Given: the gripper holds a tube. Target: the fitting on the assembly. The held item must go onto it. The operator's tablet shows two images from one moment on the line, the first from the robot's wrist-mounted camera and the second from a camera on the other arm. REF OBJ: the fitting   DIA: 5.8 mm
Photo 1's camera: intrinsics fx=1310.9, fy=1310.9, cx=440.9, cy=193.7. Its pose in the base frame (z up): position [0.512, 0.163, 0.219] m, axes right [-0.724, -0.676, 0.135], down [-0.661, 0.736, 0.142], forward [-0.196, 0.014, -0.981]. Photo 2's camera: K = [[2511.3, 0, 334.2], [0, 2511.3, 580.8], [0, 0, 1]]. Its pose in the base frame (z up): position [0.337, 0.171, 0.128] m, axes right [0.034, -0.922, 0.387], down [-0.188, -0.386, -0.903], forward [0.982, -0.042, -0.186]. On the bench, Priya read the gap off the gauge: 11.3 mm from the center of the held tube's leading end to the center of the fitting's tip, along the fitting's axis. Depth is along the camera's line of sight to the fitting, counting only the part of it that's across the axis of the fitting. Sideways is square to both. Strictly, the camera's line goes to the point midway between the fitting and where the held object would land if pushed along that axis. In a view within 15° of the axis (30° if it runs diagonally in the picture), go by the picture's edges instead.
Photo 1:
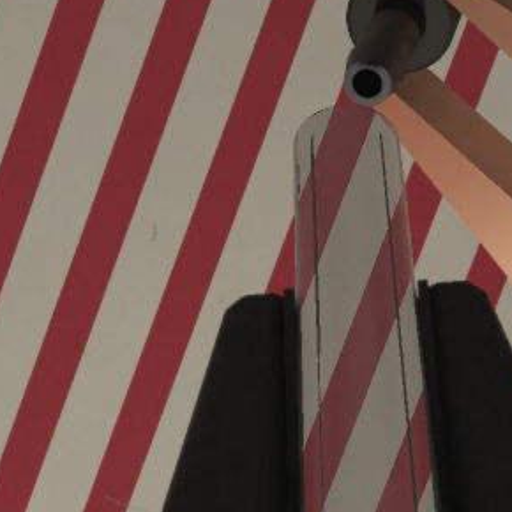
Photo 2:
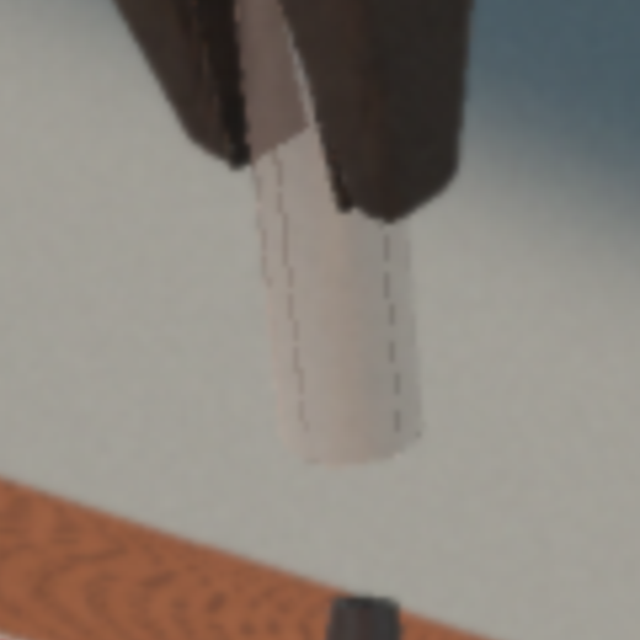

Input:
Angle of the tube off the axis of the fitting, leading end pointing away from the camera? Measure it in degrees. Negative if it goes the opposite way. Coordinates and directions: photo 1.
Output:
-12
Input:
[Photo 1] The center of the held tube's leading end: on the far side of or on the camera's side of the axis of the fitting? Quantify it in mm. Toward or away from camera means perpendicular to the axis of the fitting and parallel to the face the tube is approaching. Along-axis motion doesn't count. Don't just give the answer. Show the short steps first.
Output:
Photo 1: leading end at (346, 144), fitting at (367, 83)
Photo 2: leading end at (352, 433), fitting at (364, 602)
Let g be the gap along the axis, d the offset away from photo 1's camera, and s the offset to the right in photo 1
s ≈ 0.8 mm
In photo 1 it looks 5.4 mm out along the axis: 0.36 g + 0.93 d - 0.01 s = 5.4
In photo 2 it looks 10.9 mm out along the axis: 0.98 g - 0.05 d - 0.19 s = 10.9
Solving: g = 11.4 mm, d = 1.4 mm
Answer: Far side, 1.4 mm
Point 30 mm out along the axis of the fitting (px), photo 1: (297, 216)
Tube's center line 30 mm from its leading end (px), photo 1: (364, 422)
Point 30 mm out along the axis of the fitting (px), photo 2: (378, 140)
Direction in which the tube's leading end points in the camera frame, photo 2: [0.08, 0.84, 0.54]
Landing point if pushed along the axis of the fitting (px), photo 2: (347, 605)
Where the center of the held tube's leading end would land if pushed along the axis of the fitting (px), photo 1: (368, 100)
